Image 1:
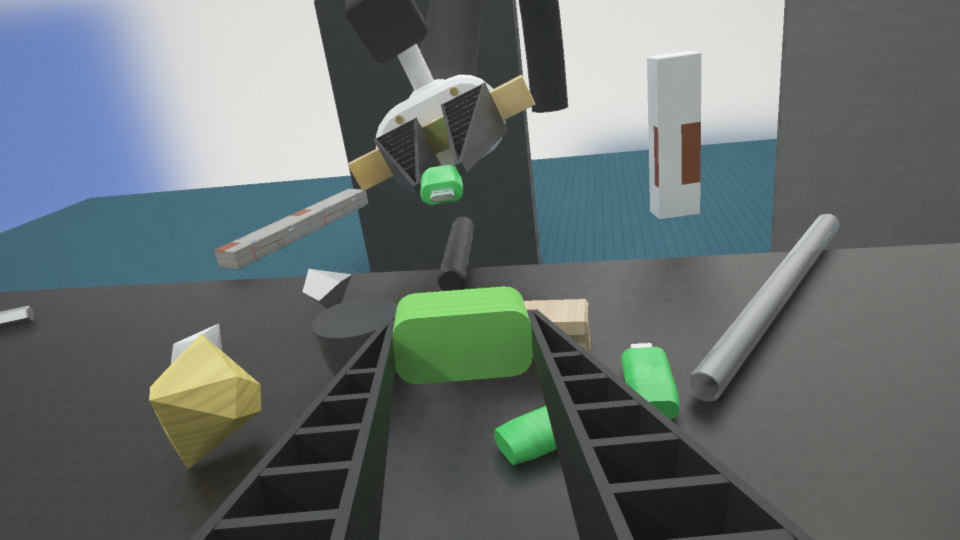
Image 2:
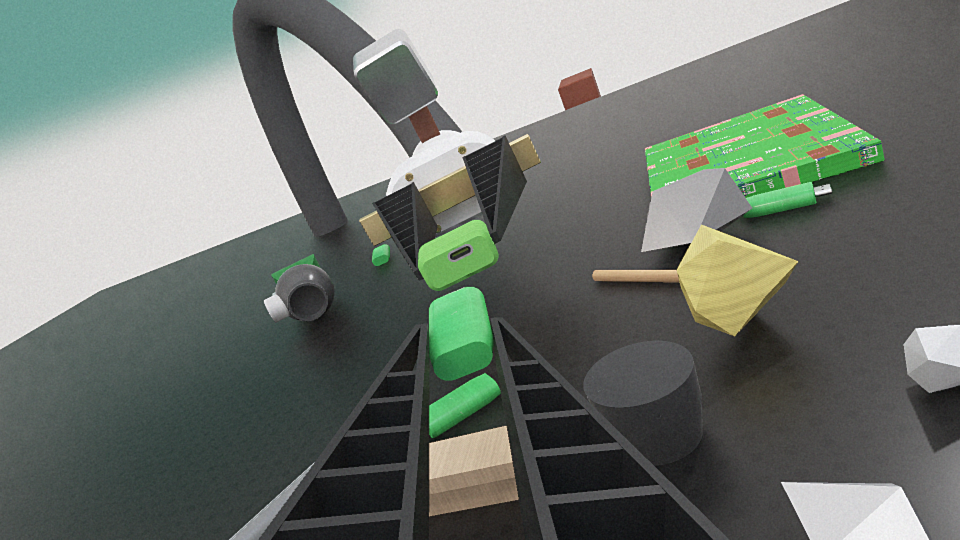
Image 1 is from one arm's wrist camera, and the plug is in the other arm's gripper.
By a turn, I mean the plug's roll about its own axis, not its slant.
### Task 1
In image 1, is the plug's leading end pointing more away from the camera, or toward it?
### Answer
toward

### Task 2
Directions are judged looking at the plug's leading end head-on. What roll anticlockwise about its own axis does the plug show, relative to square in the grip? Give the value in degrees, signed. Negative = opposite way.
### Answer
-18

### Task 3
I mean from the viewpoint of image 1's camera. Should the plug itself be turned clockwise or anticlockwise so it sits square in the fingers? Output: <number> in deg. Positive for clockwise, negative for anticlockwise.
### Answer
-18

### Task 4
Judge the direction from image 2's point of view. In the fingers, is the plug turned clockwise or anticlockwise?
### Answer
anticlockwise

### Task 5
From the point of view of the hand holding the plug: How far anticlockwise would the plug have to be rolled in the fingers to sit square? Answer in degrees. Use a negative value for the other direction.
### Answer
-18
